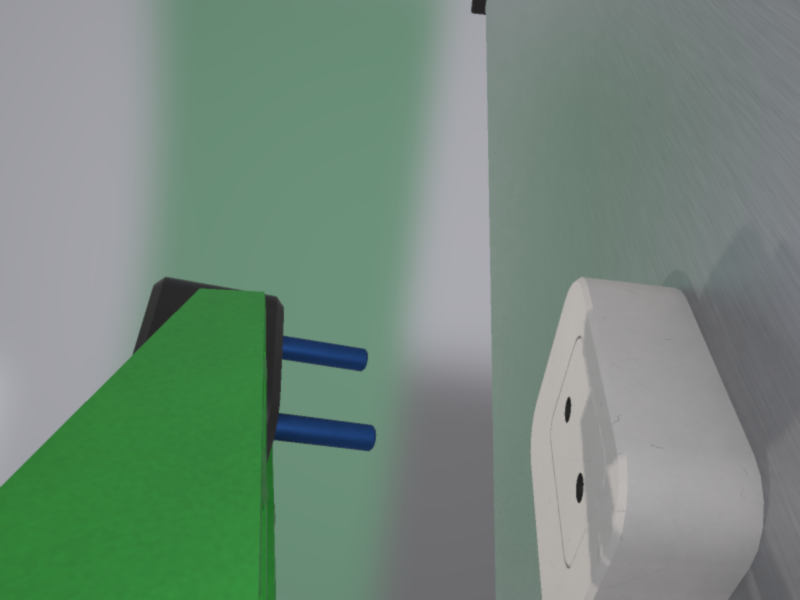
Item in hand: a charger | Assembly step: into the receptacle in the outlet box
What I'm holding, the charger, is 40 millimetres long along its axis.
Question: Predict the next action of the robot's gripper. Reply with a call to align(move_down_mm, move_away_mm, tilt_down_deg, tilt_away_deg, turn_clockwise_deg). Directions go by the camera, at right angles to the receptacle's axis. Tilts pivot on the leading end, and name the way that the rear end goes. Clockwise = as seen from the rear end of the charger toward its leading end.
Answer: align(4.3, 7.3, 1, 18, 0)
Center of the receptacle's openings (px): x=573, y=446
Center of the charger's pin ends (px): x=369, y=397
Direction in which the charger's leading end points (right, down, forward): [0.95, 0.17, 0.27]
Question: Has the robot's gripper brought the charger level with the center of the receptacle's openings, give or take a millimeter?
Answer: No
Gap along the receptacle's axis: 39 mm
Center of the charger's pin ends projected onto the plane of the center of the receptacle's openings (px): x=585, y=423
